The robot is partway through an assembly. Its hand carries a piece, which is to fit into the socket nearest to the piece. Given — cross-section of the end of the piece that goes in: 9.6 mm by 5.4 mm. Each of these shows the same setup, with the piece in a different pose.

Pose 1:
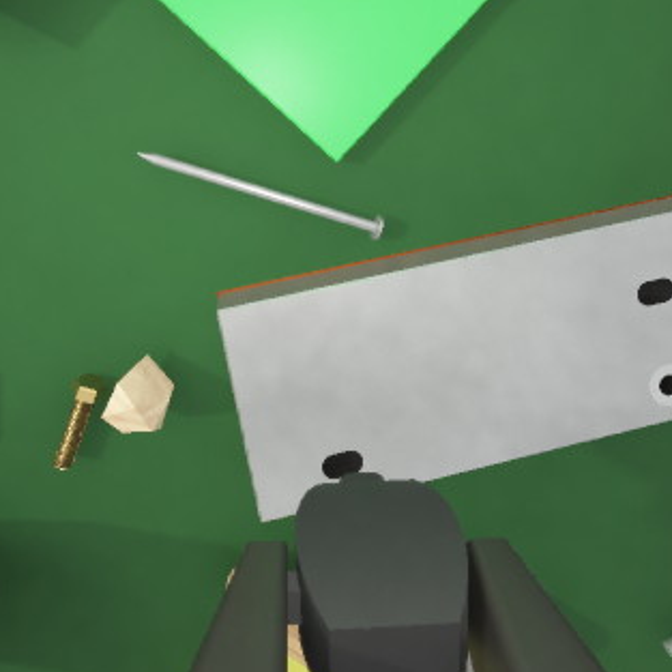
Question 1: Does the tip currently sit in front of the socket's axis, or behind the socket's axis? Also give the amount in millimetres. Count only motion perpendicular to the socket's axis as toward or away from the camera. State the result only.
In front, 16 mm
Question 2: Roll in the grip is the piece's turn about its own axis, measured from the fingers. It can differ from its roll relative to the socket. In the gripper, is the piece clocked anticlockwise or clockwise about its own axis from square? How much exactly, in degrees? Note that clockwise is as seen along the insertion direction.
Anticlockwise, 2 degrees
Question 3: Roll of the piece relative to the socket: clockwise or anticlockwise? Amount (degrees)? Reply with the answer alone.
Clockwise, 9 degrees
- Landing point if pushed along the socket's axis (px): (336, 405)
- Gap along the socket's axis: 33 mm

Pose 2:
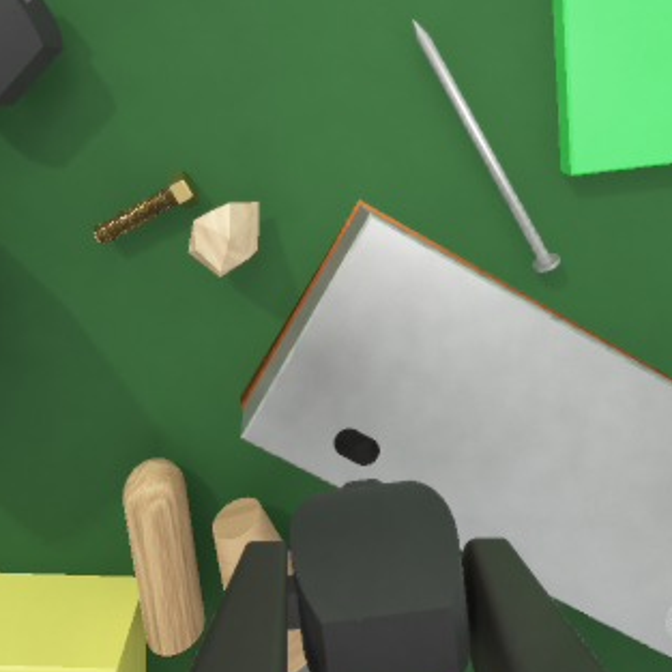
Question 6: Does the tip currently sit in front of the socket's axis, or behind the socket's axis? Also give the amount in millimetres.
Behind, 1 mm
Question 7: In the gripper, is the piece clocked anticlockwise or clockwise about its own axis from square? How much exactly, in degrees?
Anticlockwise, 8 degrees
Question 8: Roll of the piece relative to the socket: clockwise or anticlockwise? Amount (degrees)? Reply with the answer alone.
Anticlockwise, 37 degrees
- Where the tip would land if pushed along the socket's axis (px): (353, 454)
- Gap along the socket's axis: 13 mm

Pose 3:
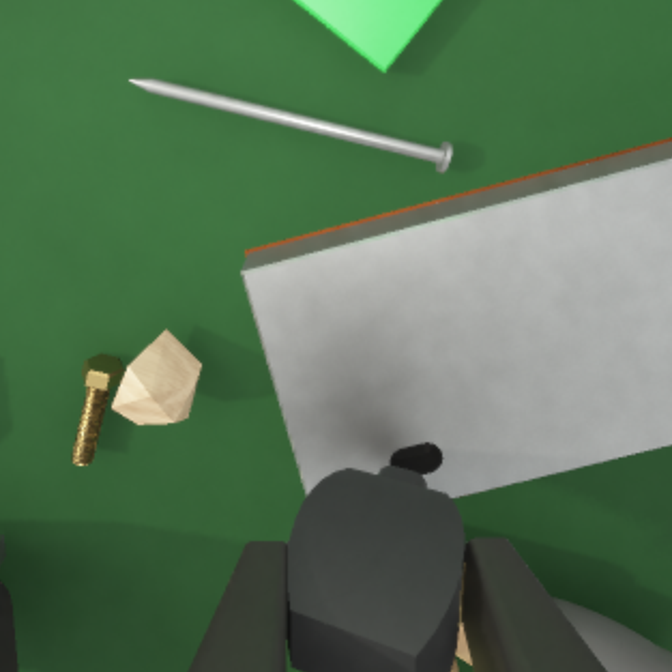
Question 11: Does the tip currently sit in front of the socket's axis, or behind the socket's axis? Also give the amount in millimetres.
Behind, 1 mm
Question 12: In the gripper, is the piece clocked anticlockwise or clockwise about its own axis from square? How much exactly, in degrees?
Anticlockwise, 1 degree
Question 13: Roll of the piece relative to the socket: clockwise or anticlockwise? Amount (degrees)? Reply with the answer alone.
Clockwise, 16 degrees
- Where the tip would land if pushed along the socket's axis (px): (400, 467)
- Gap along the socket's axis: 4 mm

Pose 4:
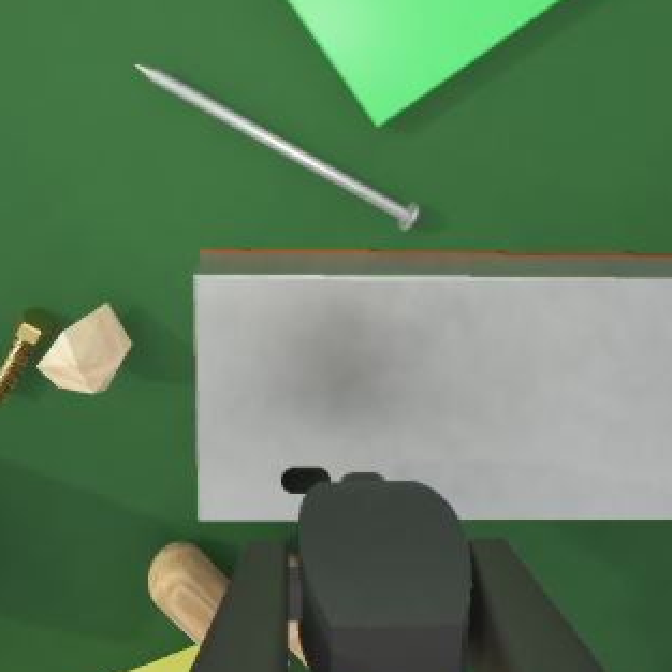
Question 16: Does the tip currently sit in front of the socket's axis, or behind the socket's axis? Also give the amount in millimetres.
In front, 6 mm
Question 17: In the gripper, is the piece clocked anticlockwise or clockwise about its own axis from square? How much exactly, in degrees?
0 degrees
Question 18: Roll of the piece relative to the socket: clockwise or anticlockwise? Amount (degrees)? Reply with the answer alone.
0 degrees
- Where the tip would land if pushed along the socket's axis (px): (357, 450)
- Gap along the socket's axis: 10 mm

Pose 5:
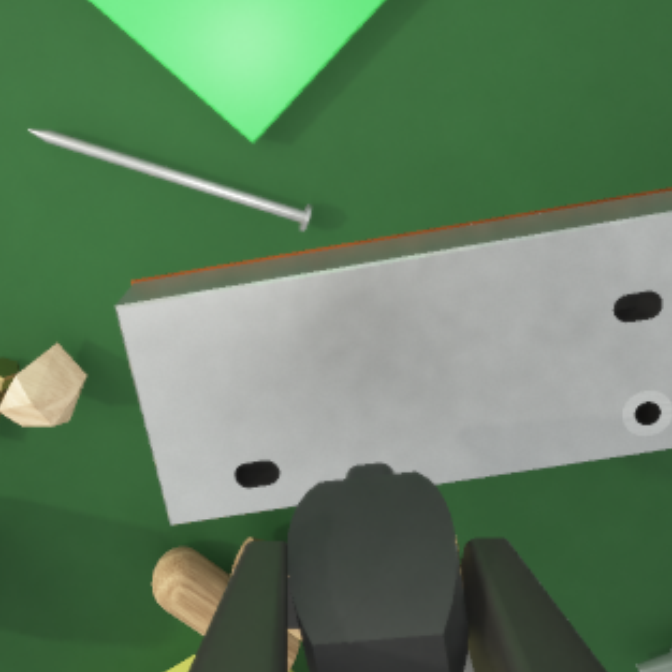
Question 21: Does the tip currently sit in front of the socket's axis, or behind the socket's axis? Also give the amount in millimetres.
In front, 15 mm
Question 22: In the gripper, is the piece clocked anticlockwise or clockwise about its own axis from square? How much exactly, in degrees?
Anticlockwise, 11 degrees
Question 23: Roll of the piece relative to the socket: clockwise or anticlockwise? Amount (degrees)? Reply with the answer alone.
0 degrees
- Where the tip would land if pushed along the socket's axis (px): (362, 416)
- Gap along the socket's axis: 19 mm

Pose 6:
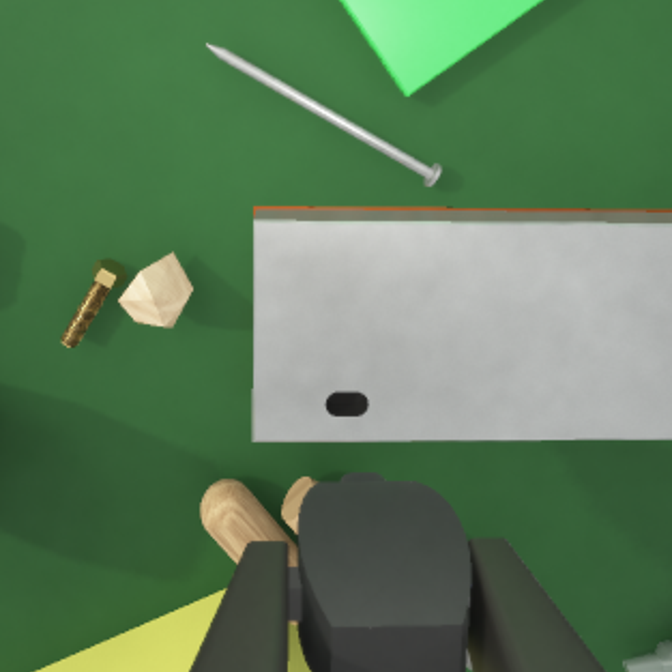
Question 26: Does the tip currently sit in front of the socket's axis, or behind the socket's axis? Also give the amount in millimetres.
0 mm
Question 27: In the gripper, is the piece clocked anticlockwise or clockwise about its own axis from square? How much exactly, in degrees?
0 degrees
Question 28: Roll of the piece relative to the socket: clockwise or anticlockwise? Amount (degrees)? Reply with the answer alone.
0 degrees
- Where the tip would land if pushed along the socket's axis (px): (347, 404)
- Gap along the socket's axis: 30 mm

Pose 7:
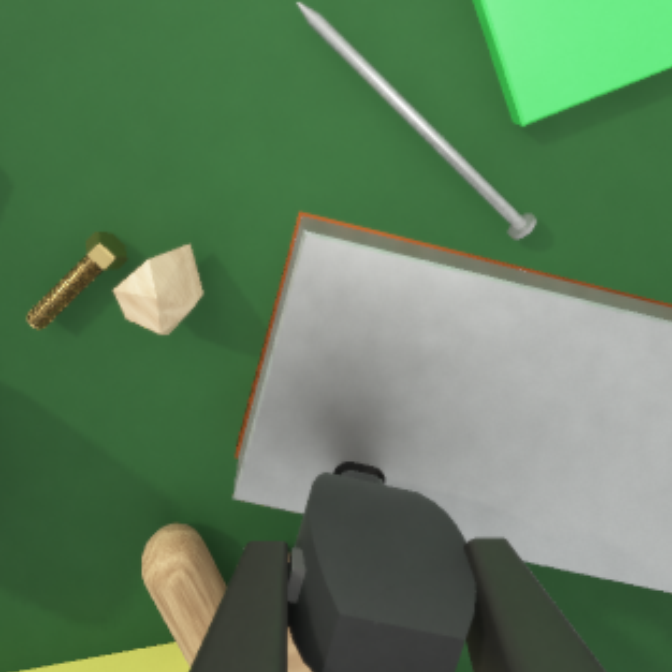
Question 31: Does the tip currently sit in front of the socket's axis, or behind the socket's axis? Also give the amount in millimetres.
0 mm
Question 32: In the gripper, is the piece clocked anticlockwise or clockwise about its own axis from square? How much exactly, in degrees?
Clockwise, 14 degrees
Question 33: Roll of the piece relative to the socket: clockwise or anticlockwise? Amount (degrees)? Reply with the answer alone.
0 degrees
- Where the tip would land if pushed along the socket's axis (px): (358, 478)
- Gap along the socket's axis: 2 mm

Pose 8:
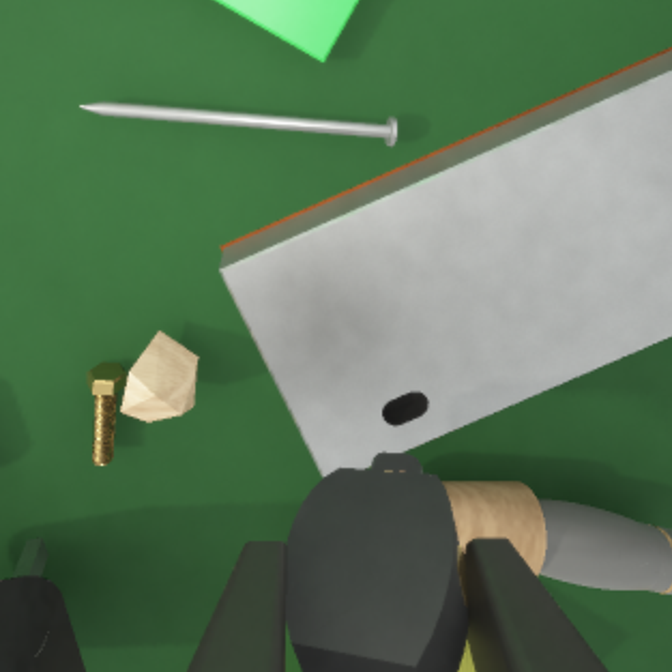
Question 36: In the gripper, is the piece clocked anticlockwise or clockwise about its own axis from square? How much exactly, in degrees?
Anticlockwise, 16 degrees
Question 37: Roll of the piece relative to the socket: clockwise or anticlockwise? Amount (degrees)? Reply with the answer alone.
Clockwise, 11 degrees
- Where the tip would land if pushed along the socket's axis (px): (381, 412)
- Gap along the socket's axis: 16 mm
